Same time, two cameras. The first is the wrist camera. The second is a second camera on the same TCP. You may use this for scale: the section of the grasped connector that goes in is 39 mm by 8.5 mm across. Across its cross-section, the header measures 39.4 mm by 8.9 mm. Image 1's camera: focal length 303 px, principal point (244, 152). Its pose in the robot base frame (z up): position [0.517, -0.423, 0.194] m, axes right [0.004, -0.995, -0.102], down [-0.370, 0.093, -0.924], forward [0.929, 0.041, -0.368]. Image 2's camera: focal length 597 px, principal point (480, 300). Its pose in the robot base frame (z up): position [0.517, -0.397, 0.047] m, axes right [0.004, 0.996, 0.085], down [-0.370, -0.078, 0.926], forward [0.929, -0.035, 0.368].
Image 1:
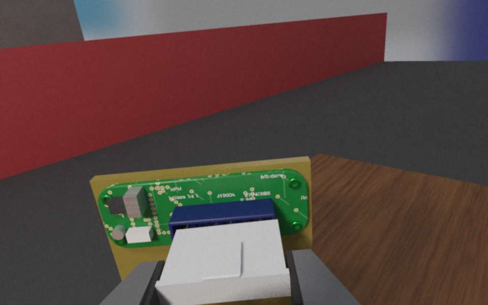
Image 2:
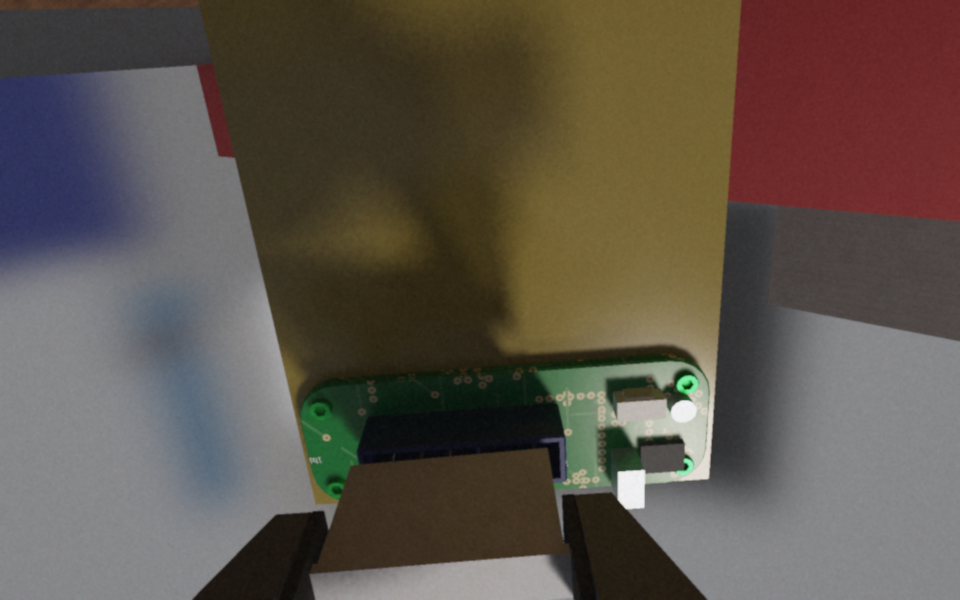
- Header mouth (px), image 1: (222, 231)
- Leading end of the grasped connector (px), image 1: (228, 233)
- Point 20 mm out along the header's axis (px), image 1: (218, 267)
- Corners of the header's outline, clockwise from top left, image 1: (171, 225), (272, 217), (273, 236), (175, 244)
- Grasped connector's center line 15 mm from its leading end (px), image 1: (226, 260)
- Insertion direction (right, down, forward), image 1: [0.00, -0.37, 0.93]
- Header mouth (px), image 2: (462, 466)
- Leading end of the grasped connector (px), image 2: (451, 473)
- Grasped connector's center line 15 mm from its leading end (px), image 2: (446, 527)
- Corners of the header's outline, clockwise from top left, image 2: (362, 455), (559, 441), (561, 478), (369, 491)
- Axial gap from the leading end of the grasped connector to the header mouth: 1.8 mm
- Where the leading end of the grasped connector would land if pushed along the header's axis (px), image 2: (451, 468)
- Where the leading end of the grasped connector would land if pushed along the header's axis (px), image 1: (228, 230)
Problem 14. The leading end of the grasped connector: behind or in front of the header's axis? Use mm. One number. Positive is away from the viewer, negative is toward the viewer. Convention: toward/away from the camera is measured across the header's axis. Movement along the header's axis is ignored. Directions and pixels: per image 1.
-0.5
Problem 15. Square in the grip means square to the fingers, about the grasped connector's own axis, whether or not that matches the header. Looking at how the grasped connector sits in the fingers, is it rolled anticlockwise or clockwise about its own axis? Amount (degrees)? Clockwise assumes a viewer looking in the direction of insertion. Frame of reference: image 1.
1 degree anticlockwise
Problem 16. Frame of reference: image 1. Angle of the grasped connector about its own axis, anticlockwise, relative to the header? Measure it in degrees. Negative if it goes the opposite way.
+1
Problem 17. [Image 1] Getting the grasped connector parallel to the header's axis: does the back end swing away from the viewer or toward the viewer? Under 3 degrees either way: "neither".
neither
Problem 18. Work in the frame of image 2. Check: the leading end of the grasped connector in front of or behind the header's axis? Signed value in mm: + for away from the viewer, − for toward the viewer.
+0.4
